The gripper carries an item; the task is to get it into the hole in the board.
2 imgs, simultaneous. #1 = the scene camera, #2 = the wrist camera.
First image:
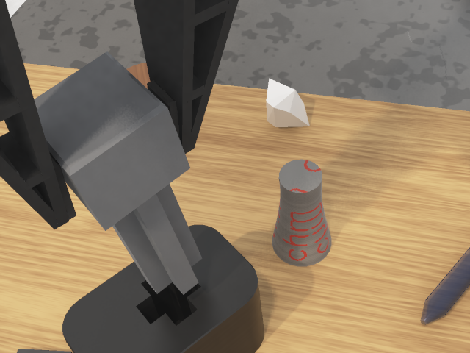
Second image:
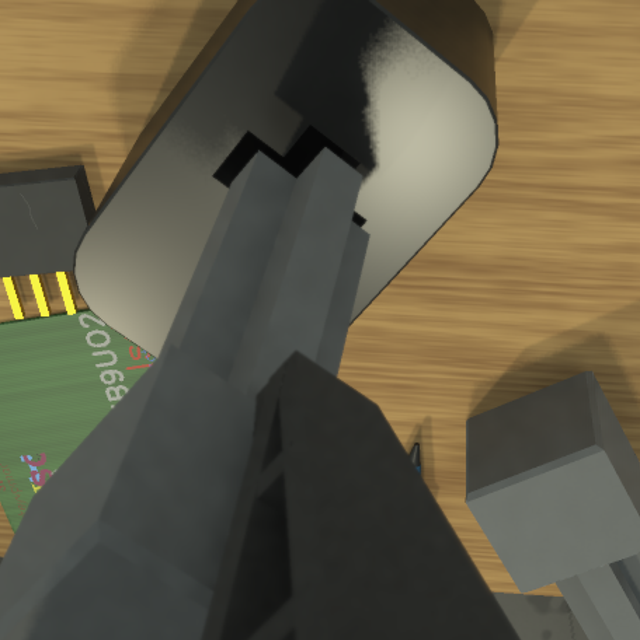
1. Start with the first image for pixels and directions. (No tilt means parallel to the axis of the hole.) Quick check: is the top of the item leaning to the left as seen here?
Yes.

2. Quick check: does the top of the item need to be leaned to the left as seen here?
No.

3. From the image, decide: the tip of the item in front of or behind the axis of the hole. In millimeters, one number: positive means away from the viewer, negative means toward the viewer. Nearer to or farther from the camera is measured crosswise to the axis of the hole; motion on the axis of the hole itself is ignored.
+1.7

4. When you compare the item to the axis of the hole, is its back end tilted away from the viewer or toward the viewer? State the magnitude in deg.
Toward, 2.6°

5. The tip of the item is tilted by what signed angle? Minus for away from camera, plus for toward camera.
-2.6°

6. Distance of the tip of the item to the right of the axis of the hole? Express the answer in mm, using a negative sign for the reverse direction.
+4.5

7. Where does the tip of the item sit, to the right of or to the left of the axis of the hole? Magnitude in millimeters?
Right, 4.5 mm
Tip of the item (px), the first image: (174, 269)
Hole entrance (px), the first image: (168, 296)
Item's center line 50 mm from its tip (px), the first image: (128, 183)
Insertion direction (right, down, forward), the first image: [0.09, 0.63, 0.77]
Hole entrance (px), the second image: (290, 198)
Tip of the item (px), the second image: (301, 208)
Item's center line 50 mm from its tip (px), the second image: (222, 452)
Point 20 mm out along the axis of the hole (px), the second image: (272, 262)
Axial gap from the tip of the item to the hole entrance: 11.7 mm
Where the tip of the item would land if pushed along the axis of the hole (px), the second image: (310, 173)
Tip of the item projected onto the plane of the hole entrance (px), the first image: (180, 287)

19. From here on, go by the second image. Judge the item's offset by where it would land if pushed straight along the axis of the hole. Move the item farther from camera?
Yes

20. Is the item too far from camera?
No
